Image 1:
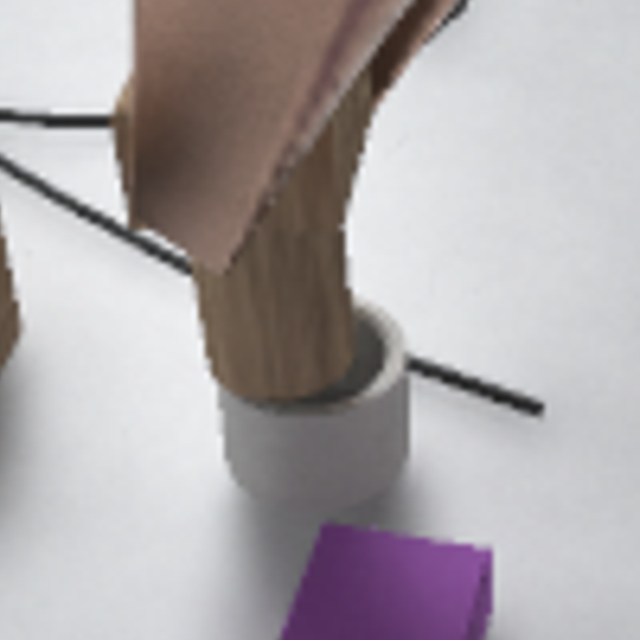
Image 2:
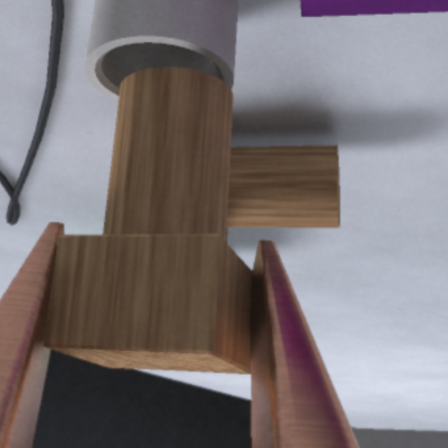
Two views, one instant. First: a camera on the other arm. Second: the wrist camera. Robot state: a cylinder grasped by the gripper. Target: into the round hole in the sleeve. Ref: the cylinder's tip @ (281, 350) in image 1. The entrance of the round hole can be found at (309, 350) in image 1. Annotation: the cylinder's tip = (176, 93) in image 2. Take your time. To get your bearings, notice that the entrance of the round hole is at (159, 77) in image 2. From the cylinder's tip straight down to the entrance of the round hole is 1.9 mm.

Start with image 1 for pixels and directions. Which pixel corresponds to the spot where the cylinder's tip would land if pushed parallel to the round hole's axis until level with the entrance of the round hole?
(282, 360)
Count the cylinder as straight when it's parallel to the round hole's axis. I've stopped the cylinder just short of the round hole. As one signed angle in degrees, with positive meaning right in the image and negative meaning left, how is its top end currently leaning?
-2.6°
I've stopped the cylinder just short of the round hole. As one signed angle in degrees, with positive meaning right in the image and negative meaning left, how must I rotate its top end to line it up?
2.6°
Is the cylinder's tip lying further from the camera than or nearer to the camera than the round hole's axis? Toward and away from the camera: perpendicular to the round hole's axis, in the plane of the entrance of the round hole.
Nearer
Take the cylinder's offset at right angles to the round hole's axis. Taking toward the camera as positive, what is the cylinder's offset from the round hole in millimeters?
1.7 mm
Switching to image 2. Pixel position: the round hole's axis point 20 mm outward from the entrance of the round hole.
(148, 169)
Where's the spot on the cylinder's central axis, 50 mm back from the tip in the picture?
(154, 350)
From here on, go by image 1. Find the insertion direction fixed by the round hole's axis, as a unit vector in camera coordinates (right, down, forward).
[-0.01, 0.74, 0.67]
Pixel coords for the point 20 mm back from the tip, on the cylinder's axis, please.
(266, 245)
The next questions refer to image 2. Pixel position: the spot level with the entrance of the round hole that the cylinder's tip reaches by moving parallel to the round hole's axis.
(177, 85)
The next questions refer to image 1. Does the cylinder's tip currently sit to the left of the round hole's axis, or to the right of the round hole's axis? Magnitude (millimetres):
Left, 4.3 mm
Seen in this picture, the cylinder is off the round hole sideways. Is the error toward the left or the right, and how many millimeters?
Toward the left, 4.3 mm
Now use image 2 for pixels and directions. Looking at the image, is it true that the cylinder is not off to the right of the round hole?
No
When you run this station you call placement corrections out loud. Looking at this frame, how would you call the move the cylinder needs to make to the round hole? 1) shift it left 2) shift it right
1
